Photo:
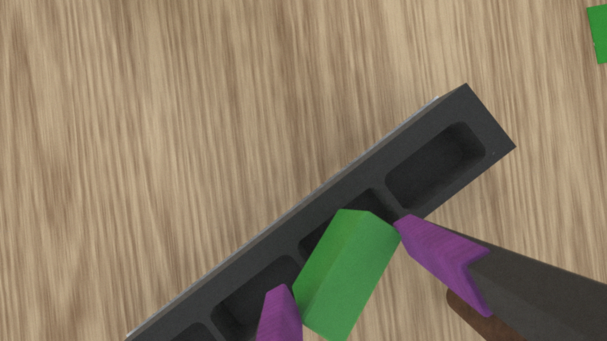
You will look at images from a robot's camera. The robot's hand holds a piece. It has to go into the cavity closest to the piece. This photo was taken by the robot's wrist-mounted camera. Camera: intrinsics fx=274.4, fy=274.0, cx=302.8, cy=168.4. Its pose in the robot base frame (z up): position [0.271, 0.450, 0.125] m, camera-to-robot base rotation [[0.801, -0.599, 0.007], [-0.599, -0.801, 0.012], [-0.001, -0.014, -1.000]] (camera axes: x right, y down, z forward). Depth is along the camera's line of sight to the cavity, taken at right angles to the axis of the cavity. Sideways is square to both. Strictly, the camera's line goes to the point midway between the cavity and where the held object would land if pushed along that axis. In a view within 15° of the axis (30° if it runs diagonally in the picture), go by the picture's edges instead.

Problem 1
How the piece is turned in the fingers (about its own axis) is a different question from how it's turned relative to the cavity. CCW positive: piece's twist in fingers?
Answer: +28°
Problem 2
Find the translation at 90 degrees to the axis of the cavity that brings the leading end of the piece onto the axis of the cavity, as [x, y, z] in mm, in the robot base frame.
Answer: [12.8, 2.4, 0.0]
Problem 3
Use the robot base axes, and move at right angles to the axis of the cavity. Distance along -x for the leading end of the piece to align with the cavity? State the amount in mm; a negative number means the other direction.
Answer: -12.8
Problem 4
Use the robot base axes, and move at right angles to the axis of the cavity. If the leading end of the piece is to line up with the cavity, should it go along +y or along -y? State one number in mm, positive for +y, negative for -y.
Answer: 2.4
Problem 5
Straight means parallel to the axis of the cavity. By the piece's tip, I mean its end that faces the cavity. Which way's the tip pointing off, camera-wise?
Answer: Away from the camera.
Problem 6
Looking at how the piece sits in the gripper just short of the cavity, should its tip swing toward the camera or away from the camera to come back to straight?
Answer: Its tip should swing 2° toward the camera.
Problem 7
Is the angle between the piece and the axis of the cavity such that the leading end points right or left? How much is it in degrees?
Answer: Left, 9°
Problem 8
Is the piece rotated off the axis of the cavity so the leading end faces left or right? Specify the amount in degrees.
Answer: Left, 9°
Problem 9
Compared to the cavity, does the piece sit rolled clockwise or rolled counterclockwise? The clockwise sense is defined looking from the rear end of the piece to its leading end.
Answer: Counterclockwise
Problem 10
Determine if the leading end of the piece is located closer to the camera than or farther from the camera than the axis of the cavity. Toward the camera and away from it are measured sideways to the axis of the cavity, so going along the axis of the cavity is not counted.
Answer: Farther
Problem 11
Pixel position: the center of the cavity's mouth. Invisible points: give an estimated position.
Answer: (348, 233)
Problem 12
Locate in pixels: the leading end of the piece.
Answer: (330, 256)
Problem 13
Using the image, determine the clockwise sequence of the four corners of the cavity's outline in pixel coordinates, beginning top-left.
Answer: (293, 245), (374, 183), (403, 220), (322, 283)
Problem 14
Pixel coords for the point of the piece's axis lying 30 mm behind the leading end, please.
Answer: (349, 272)
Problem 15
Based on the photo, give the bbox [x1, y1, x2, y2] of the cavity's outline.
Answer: [293, 183, 403, 283]
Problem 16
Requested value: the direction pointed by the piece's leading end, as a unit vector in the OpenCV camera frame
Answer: [-0.13, 0.12, 0.98]
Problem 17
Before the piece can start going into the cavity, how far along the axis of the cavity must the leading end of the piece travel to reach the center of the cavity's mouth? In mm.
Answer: 3.7 mm
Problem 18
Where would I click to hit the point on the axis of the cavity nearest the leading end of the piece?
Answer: (349, 235)
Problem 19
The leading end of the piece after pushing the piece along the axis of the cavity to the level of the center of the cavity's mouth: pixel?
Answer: (329, 253)
